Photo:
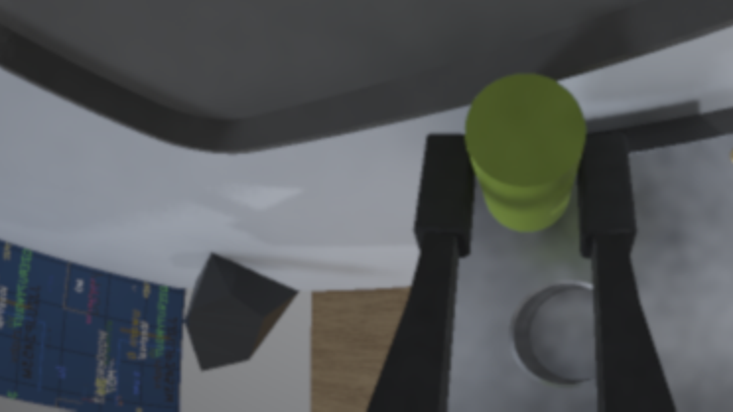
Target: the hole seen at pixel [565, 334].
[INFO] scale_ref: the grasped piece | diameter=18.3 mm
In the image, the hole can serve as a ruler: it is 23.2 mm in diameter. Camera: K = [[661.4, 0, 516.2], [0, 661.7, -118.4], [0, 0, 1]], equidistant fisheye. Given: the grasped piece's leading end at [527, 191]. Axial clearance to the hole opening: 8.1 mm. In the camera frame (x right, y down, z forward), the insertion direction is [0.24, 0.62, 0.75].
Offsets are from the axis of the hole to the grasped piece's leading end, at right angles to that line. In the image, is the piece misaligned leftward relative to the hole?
Yes
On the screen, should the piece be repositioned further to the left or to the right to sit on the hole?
It should be repositioned further to the right.
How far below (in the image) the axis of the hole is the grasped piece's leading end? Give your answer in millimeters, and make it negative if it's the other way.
-31.8
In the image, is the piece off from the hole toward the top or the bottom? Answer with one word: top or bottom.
top
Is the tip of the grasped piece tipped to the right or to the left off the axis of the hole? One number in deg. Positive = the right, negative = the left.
-13
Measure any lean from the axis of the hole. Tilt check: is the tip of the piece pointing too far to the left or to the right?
left
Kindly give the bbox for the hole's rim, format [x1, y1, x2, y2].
[512, 283, 620, 384]
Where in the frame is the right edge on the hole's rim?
[620, 331]
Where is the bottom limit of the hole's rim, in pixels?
[566, 385]
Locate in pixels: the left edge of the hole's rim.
[512, 335]
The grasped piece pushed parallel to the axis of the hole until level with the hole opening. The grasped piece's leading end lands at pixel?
[535, 198]
